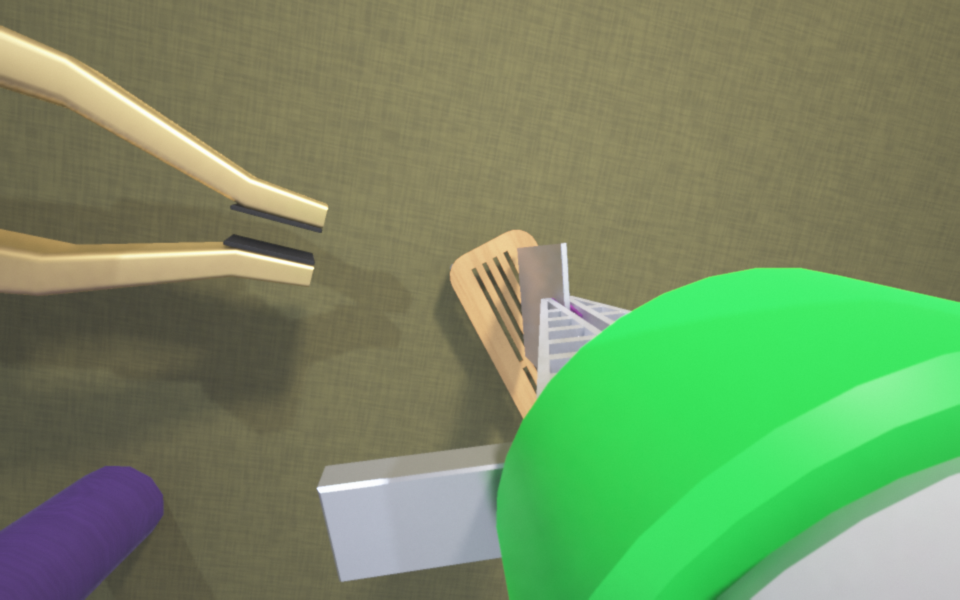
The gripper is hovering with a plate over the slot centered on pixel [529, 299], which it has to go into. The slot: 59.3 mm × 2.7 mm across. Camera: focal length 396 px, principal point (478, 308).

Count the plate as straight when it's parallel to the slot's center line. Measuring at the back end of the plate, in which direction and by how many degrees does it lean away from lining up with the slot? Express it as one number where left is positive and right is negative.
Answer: -1.9°

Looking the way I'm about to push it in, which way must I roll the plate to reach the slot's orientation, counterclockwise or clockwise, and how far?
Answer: Counterclockwise, 22.5°.

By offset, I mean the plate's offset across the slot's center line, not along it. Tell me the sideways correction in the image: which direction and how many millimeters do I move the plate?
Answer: Right, 4.9 mm

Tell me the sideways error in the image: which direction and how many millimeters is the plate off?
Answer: Left, 4.9 mm

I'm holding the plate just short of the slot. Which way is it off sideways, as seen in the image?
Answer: Left.
